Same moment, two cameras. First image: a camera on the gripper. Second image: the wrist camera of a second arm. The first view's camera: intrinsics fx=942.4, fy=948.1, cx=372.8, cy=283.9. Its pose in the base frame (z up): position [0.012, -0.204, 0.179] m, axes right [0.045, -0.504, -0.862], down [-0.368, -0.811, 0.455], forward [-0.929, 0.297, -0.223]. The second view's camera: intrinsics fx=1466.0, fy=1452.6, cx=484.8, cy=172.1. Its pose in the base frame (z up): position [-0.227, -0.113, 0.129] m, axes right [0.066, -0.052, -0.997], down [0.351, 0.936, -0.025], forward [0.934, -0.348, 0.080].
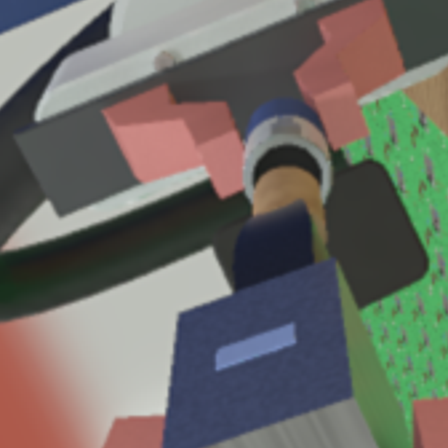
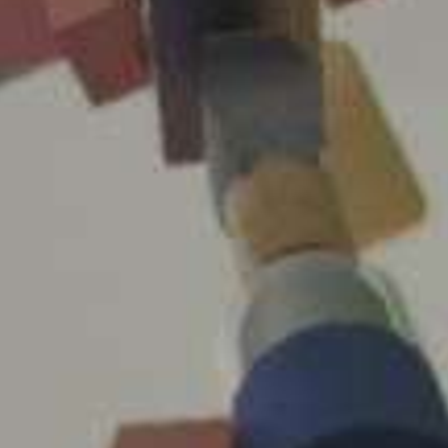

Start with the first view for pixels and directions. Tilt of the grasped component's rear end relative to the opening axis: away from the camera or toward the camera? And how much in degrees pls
Away, 8 degrees
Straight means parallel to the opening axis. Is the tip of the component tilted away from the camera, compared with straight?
No
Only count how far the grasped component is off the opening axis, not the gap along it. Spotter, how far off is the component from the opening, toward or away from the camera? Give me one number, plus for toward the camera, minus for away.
+1.9 mm
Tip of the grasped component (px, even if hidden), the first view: [287, 192]
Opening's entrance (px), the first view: [287, 178]
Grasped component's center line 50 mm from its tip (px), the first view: [300, 416]
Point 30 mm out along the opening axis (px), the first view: [290, 251]
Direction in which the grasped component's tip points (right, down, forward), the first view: [-0.10, -0.54, 0.83]
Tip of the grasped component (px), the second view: [304, 283]
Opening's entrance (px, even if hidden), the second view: [315, 334]
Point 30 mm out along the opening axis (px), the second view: [274, 179]
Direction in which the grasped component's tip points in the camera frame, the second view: [0.27, 0.50, -0.83]
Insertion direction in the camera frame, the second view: [0.23, 0.38, -0.90]
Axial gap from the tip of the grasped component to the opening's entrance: 12.1 mm
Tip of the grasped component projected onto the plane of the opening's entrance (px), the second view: [324, 355]
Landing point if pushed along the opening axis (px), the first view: [286, 166]
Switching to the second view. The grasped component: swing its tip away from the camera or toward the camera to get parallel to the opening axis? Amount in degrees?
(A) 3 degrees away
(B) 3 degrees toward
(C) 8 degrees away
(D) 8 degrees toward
D
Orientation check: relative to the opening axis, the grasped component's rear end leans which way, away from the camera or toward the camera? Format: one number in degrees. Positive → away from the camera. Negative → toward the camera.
-8
